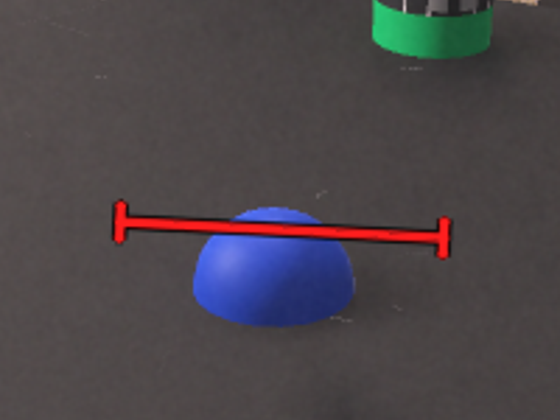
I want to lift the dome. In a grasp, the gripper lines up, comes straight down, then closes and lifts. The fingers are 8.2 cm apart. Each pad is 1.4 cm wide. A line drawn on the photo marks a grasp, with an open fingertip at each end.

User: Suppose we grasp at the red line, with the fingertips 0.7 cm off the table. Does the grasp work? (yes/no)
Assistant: no
